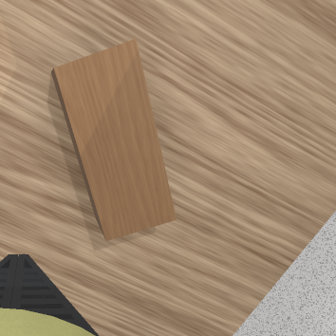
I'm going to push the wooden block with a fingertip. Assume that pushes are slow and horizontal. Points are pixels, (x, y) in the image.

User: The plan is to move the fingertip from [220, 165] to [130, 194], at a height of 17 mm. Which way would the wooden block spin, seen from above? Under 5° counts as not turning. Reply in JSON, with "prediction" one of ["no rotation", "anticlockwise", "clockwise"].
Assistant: {"prediction": "clockwise"}
